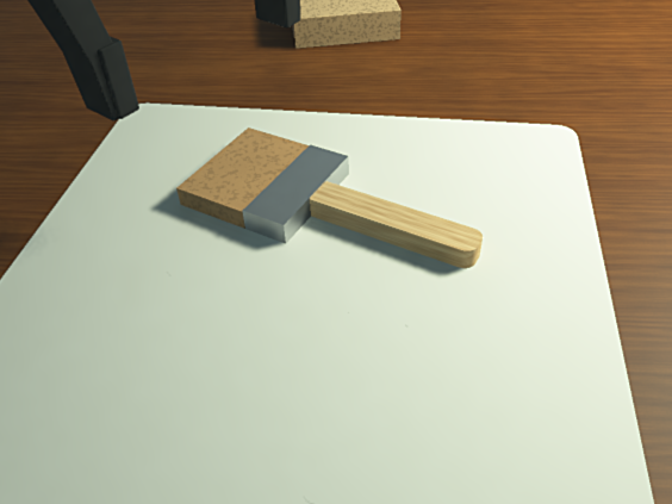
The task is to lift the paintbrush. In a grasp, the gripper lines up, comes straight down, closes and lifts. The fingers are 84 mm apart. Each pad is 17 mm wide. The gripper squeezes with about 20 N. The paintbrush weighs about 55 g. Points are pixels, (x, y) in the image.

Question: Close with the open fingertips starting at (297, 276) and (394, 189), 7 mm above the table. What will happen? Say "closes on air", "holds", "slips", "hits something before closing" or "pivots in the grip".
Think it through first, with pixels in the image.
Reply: Way in: clear.
The fingers overlap it by 5 mm from their tips.
Width at the pads: 18 mm
Once gripped, the pads press on it head-on.
Weight: about 55 g
Center of mass: (303, 193), 40 mm horizontally from the middle of where it's gripped
The pads can hold that.
Answer: holds
